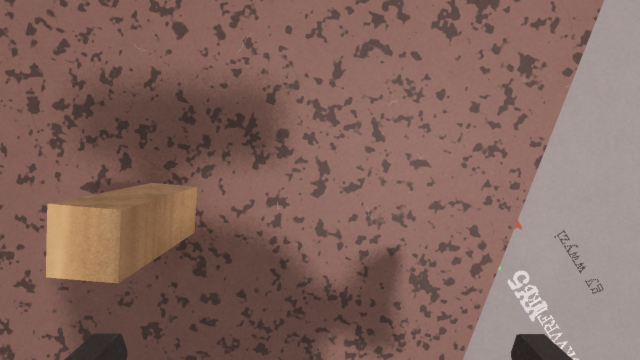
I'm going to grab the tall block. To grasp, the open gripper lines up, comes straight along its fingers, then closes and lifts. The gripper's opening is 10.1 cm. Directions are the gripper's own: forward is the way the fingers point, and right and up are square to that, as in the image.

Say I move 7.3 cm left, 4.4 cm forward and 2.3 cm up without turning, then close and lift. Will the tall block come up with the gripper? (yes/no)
yes
